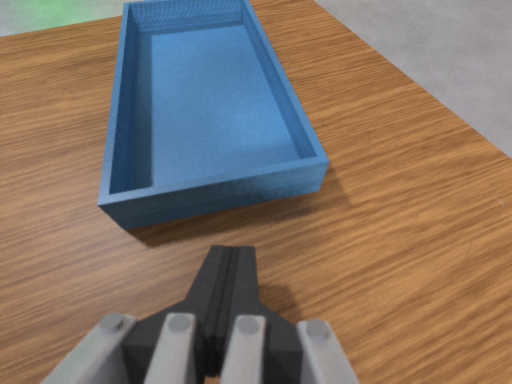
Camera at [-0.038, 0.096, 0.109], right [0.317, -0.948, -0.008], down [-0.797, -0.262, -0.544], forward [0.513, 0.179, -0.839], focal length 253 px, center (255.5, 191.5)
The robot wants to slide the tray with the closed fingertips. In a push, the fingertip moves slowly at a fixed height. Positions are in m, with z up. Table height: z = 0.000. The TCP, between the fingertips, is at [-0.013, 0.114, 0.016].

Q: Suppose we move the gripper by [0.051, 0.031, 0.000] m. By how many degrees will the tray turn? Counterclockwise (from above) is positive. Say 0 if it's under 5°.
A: 0

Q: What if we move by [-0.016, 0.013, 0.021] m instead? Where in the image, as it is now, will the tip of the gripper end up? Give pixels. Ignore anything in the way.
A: [164, 277]
